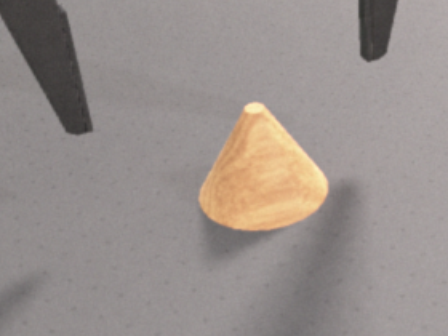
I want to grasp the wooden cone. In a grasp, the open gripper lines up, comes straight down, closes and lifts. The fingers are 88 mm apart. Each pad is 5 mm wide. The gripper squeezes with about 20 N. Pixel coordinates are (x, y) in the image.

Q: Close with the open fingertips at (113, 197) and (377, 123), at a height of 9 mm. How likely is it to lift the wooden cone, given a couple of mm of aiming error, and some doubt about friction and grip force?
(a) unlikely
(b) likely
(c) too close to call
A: c
